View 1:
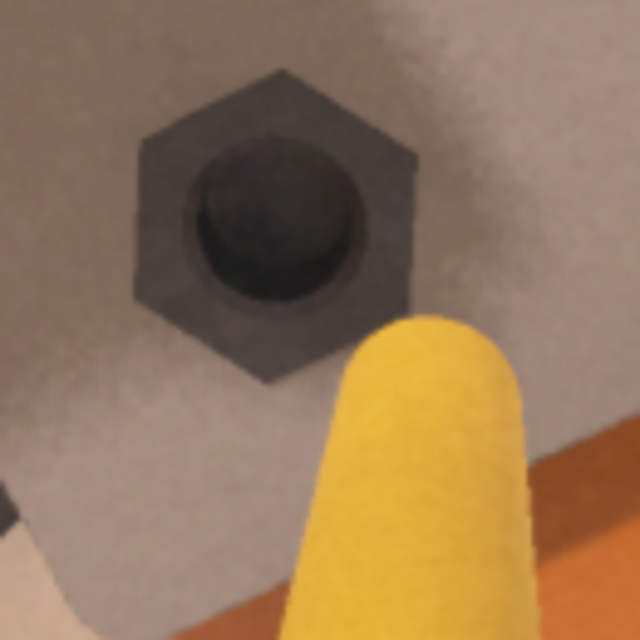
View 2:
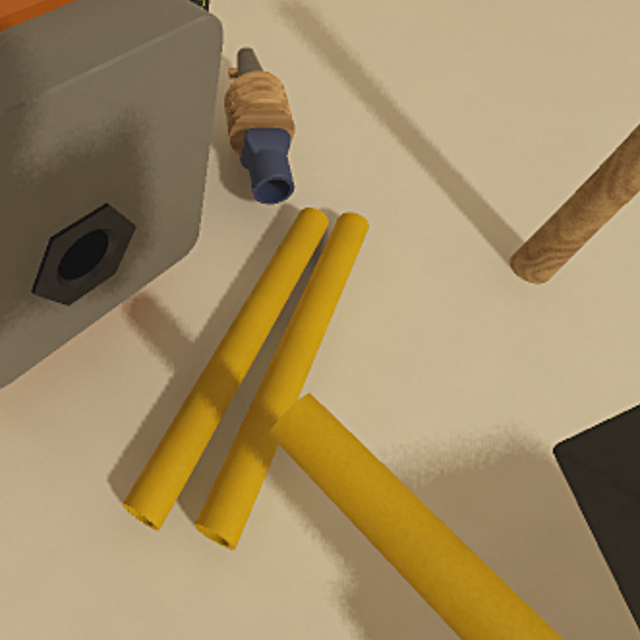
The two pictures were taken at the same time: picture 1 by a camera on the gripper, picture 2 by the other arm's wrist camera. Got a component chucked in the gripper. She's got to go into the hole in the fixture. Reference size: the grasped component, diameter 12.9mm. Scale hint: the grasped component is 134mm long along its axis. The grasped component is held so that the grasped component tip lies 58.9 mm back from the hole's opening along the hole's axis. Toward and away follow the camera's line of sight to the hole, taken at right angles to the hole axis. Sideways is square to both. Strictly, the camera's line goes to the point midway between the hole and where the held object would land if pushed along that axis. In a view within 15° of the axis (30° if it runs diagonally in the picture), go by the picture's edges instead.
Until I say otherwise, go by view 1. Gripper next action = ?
Tilt the component's back end 3.8° right, pivoting on its tip. Move the component 1.3 cm left and 0.2 cm up in the image. Then push it straight in.
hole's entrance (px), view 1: (274, 228)
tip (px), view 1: (429, 406)
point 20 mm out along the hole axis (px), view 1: (268, 269)
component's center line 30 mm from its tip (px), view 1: (418, 545)
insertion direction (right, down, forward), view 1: [0.09, -0.08, 0.99]
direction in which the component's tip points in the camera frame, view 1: [0.15, -0.08, 0.99]
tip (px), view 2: (290, 413)
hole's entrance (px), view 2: (87, 259)
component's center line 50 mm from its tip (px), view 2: (496, 624)
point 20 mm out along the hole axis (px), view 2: (139, 310)
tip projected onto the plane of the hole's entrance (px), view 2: (121, 254)
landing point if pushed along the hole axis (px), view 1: (402, 246)
